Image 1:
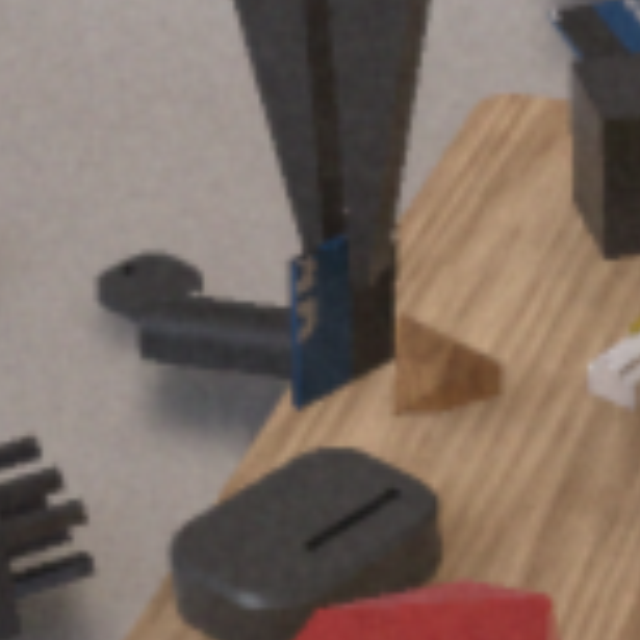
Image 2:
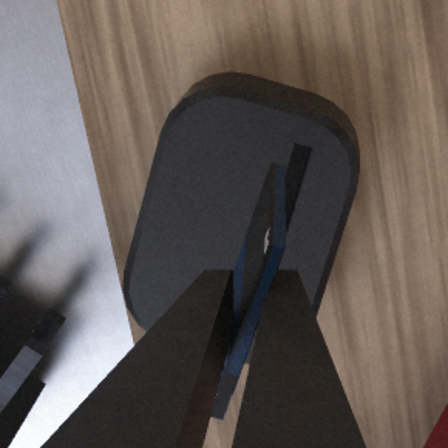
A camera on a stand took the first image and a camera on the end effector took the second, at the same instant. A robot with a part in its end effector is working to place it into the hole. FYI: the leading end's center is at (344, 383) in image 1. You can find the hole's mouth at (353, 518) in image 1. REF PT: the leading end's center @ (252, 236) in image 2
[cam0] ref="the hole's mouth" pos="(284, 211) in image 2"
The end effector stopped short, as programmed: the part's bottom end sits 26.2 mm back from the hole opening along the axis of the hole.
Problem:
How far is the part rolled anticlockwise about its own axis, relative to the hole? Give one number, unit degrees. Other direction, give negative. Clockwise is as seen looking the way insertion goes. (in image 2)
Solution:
-3
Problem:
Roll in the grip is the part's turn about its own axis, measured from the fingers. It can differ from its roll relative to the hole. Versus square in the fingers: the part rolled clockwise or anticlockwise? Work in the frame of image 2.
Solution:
clockwise
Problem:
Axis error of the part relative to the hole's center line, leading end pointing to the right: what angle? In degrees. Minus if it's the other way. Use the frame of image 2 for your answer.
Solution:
-4
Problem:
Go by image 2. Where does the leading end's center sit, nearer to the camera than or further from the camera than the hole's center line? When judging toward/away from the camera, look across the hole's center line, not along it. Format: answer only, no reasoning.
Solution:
nearer
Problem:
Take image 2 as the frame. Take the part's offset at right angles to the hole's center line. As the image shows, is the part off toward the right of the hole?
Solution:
No
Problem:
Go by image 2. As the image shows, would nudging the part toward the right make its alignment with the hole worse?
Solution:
No
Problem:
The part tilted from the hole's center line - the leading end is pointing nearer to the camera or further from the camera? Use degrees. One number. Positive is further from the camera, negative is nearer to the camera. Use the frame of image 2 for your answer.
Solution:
0
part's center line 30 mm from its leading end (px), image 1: (343, 246)
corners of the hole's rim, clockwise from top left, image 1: (300, 544), (393, 486), (405, 492), (311, 551)
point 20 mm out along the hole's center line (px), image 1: (346, 429)
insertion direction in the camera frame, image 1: [0.00, 0.78, 0.62]
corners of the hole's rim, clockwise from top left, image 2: (295, 143), (312, 148), (273, 277), (256, 272)
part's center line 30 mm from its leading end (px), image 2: (246, 326)
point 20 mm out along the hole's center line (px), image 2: (275, 253)
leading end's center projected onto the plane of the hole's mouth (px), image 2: (267, 183)
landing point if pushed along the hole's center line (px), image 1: (353, 499)
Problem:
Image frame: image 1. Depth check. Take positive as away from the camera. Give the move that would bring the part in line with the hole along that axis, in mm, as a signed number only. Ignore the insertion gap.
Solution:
-6.0
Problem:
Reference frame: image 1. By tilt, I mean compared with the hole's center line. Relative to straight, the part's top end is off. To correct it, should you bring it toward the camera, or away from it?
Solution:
away
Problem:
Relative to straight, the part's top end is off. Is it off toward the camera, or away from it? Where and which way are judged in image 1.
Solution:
toward
